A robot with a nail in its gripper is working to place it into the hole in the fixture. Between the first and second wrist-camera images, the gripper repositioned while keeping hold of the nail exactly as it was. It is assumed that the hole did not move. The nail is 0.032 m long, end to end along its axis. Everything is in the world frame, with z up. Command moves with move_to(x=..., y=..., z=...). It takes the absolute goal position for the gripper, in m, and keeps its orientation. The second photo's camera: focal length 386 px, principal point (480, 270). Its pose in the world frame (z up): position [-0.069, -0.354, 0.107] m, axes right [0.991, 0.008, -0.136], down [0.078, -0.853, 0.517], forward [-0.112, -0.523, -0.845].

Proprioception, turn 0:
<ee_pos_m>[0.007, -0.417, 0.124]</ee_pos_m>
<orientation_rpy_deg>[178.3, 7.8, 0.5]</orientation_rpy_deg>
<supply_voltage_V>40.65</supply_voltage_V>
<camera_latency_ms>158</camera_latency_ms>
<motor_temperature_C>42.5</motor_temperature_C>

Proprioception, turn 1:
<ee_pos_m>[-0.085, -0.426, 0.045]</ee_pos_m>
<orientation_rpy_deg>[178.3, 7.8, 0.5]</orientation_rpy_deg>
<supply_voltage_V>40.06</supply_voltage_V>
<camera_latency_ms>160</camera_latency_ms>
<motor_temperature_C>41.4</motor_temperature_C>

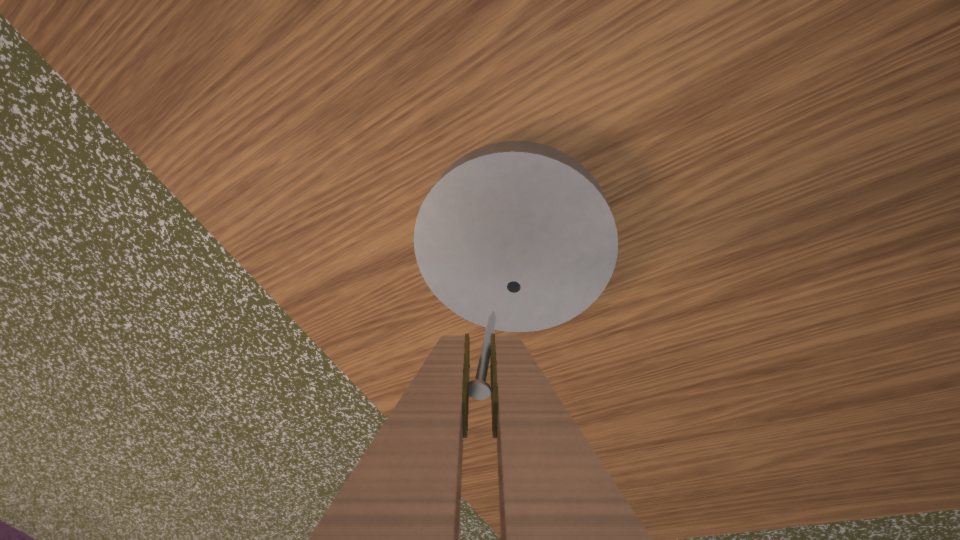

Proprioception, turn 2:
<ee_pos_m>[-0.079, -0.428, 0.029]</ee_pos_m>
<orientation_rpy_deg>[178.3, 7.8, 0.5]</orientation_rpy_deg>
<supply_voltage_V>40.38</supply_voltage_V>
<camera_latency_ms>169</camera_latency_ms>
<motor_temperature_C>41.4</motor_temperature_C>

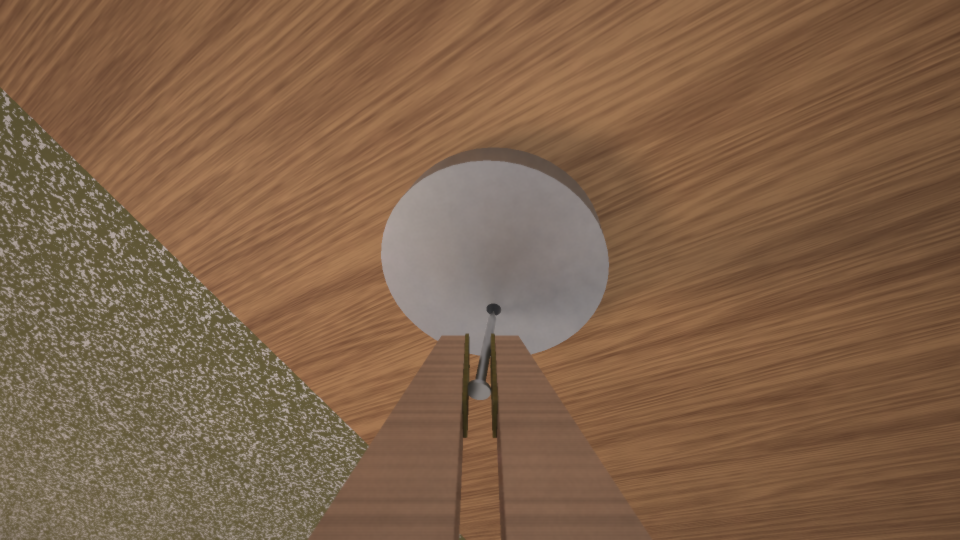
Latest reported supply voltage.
40.38 V
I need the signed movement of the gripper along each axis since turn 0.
[-0.086, -0.011, -0.095]
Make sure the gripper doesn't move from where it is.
move_to(x=-0.079, y=-0.428, z=0.029)
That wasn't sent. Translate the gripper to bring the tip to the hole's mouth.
move_to(x=-0.079, y=-0.427, z=0.029)
